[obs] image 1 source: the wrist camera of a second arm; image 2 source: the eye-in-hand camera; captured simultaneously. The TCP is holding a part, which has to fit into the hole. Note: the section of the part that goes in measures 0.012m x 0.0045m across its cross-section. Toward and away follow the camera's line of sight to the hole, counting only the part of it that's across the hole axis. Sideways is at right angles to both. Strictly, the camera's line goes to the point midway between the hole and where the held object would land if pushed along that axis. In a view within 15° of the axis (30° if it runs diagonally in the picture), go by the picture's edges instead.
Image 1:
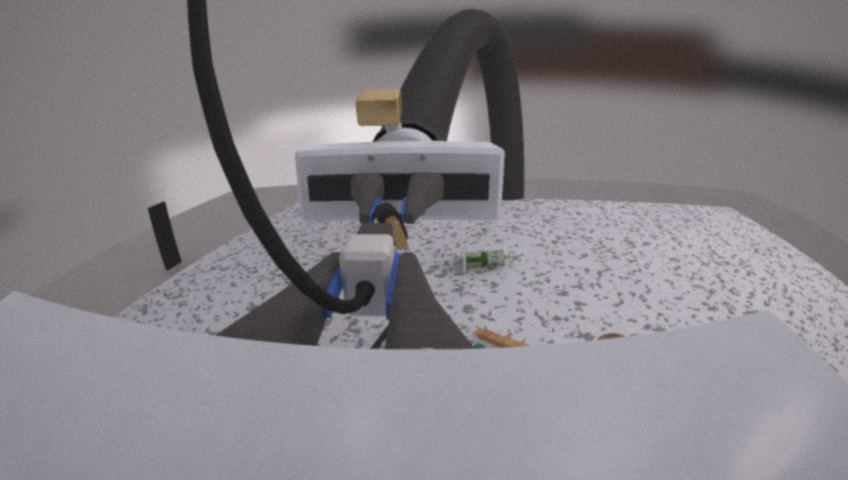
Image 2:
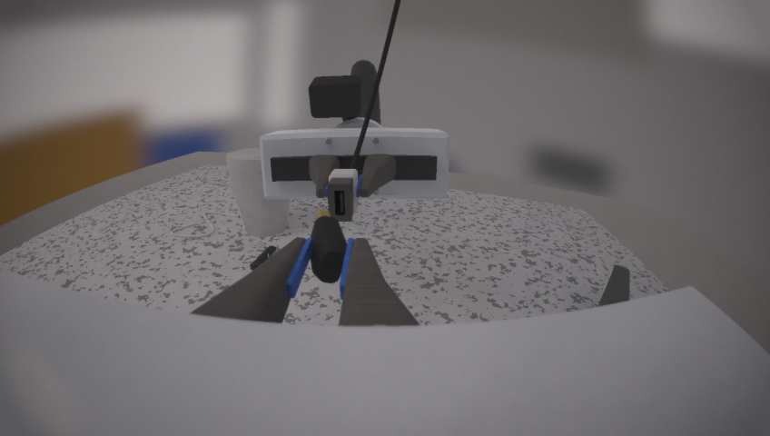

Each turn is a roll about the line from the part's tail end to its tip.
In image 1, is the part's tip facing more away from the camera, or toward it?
toward
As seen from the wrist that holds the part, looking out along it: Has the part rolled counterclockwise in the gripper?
no
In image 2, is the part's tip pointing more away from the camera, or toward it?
away
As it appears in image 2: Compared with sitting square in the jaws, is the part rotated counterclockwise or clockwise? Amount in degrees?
clockwise, 20 degrees
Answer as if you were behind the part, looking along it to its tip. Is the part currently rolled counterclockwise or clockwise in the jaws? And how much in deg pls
clockwise, 20 degrees
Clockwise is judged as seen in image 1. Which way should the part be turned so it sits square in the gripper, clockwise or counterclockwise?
clockwise
